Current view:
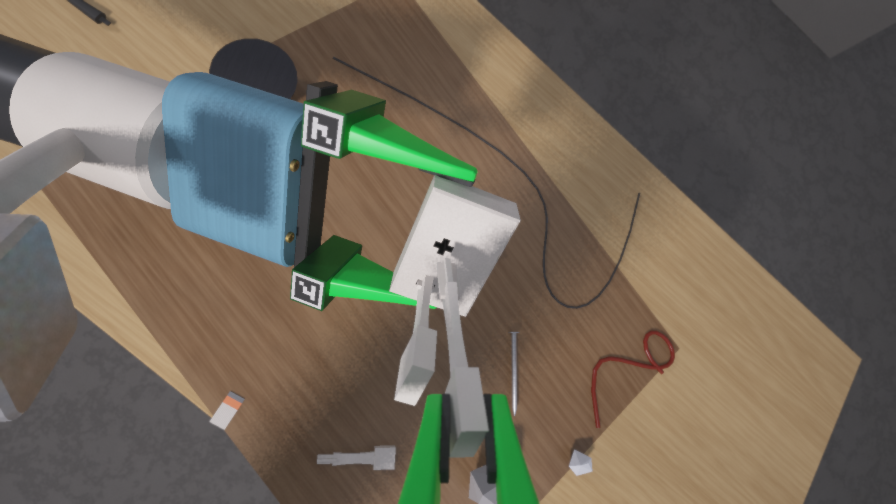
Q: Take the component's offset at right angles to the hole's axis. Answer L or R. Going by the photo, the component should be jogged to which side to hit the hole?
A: L
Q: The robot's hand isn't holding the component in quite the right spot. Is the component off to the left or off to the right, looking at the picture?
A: It's off to the right.
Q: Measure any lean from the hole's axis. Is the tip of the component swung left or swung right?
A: It's swung left.
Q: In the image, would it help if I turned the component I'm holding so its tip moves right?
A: Yes
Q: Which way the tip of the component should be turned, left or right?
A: It should be turned to the right.
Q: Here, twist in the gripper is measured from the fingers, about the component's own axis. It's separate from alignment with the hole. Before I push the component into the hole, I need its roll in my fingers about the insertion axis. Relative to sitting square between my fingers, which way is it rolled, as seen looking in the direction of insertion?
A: Clockwise
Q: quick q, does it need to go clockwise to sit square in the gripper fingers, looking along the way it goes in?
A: no
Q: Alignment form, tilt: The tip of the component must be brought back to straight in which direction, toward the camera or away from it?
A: The tip must be brought back 12° away from the camera.
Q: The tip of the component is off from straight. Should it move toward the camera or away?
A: away
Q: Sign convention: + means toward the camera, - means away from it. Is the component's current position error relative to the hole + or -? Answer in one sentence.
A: The error is -.
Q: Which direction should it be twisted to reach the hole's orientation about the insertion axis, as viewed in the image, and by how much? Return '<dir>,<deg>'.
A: clockwise,12
